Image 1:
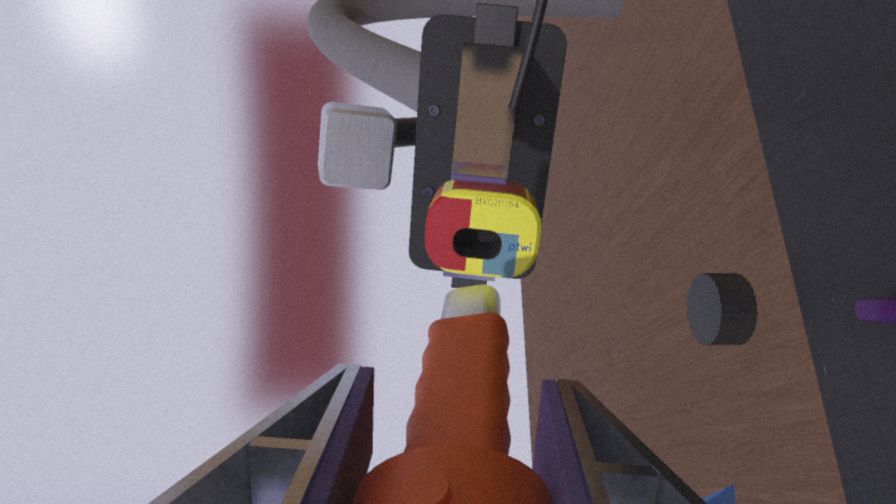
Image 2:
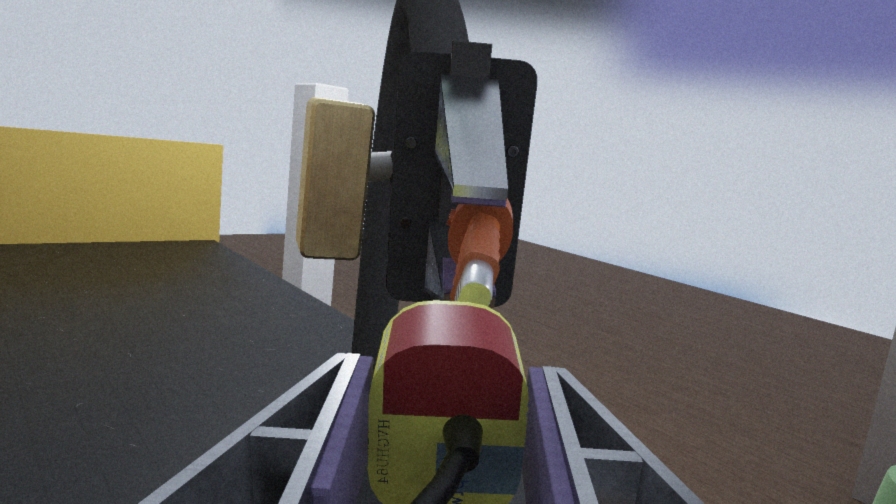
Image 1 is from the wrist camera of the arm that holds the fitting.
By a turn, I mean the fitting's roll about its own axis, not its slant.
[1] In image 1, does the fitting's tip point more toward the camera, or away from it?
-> away
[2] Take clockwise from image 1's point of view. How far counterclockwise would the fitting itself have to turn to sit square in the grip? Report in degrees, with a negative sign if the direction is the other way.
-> -14
